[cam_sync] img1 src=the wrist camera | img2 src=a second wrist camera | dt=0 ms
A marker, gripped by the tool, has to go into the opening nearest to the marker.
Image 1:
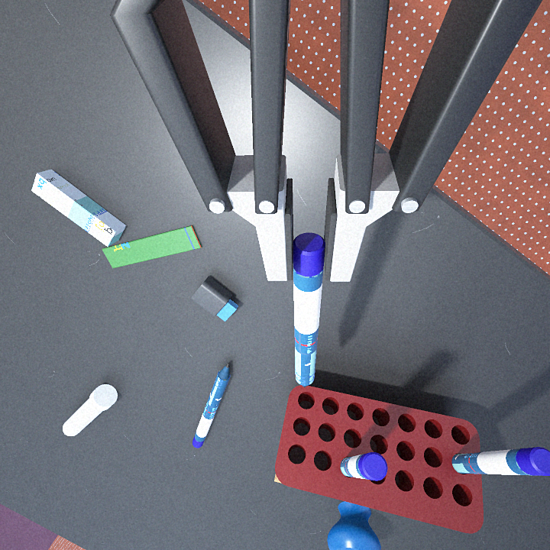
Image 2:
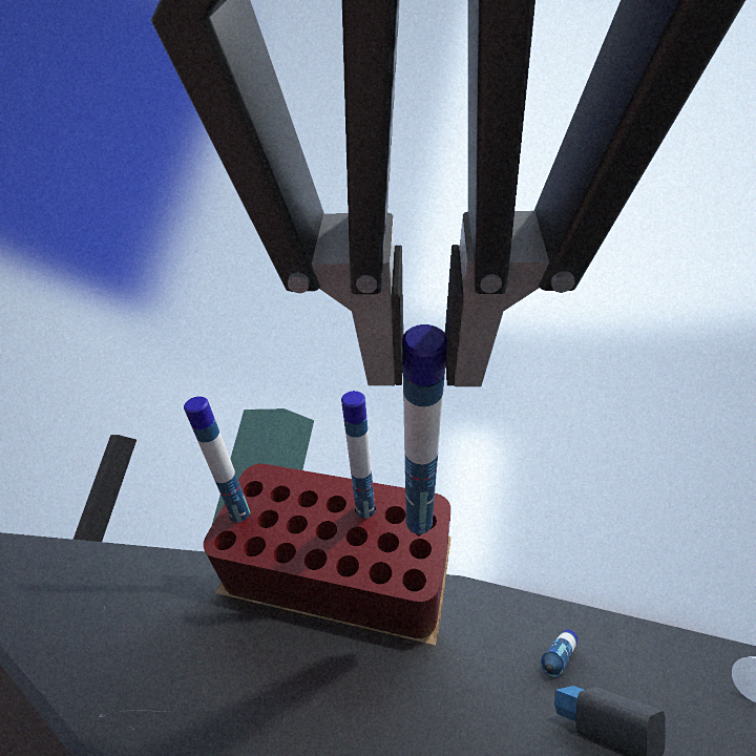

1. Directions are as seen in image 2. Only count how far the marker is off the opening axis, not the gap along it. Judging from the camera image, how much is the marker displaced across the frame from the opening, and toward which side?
2.1 mm toward the right
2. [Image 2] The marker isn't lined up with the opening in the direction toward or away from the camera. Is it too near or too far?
Too near
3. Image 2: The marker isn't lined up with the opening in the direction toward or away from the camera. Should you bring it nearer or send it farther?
Farther
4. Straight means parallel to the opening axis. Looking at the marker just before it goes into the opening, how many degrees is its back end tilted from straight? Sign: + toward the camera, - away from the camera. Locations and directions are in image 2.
+10°
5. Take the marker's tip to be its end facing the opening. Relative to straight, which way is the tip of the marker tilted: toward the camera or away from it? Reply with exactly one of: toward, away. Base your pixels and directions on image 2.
away
